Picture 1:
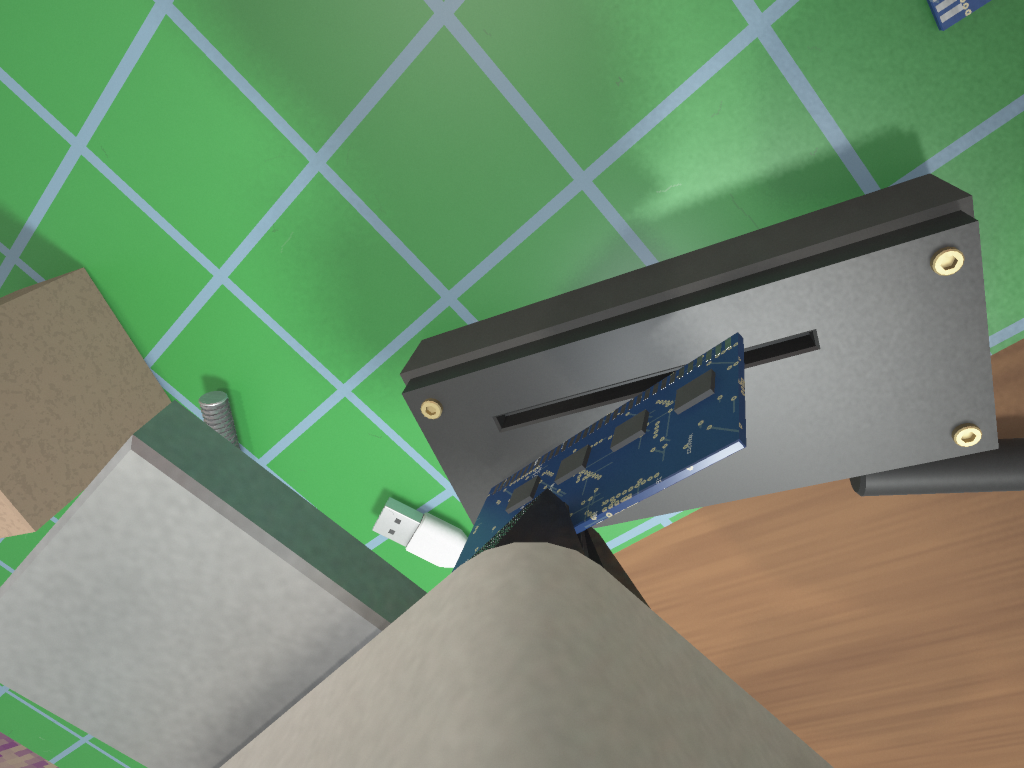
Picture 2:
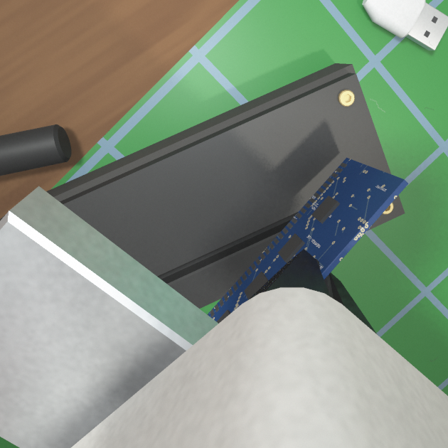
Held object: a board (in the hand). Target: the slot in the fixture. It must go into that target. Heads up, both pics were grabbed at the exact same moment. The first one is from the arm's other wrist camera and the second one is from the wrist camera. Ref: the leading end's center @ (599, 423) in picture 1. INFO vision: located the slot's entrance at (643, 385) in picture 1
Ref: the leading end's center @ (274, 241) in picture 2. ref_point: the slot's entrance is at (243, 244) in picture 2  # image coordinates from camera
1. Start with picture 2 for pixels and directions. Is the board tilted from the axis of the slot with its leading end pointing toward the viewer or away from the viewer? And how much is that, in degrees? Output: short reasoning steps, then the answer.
Leading end at (274, 241)
10 mm back along its center line: (284, 254)
If it were straight, that would be at (280, 255)
The difference has a component of 0.4 px toward the viewer
At about 3.27 px/mm, that's 0.4 / 3.27 = 0.1 mm
Its back end leans asin(0.1 / 10) = 1° that way, so its leading end points away from the viewer
Final answer: away, 1 degree
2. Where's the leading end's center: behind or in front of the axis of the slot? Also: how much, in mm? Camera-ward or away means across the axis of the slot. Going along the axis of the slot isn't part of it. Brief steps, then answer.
Picture 2: leading end at (274, 241), slot at (243, 244)
Picture 1: leading end at (599, 423), slot at (643, 385)
Let g be the gap along the axis, d the offset away from picture 2's camera, and s the offset to the right in picture 2
s ≈ 9.4 mm
In picture 2 it looks 1.6 mm out along the axis: 0.4 g + 0.91 d - 0.07 s = 1.6
In picture 1 it looks 7.4 mm out along the axis: 0.49 g - 0.86 d + 0.12 s = 7.4
Solving: g = 9.7 mm, d = -1.8 mm
Final answer: in front, 1.8 mm
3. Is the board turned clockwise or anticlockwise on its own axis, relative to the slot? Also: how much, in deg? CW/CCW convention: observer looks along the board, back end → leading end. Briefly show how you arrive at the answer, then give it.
Across its leading end, its midline runs from (202, 323) to (345, 162)
Matched to the slot, that would run from (176, 294) to (365, 193)
So it's rolled about 23° anticlockwise
Final answer: anticlockwise, 23 degrees
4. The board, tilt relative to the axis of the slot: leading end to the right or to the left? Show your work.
Leading end at (274, 241)
10 mm back along its center line: (284, 254)
If it were straight, that would be at (280, 255)
The difference has a component of 4.6 px to the right
At about 3.6 px/mm, that's 4.6 / 3.6 = 1.3 mm
Its back end leans asin(1.3 / 10) = 7° that way, so its leading end points to the left
Final answer: left
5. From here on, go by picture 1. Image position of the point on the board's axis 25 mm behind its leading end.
(575, 504)
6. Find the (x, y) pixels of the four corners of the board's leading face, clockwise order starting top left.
(495, 485), (731, 335), (737, 341), (499, 489)
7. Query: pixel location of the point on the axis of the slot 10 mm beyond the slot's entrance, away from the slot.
(644, 410)
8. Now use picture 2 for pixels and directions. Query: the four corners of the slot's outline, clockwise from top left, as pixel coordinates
(141, 285), (338, 195), (341, 204), (146, 294)
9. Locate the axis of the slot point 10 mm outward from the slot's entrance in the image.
(246, 257)
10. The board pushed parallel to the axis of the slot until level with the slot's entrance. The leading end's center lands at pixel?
(269, 230)
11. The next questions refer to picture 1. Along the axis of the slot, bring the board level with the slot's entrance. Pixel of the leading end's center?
(601, 399)
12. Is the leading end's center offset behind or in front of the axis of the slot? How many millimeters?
behind, 3.7 mm
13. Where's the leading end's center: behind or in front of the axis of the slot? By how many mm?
behind, 3.7 mm
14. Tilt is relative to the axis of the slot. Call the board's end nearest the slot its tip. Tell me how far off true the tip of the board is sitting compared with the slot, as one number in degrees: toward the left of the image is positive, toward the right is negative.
-7°
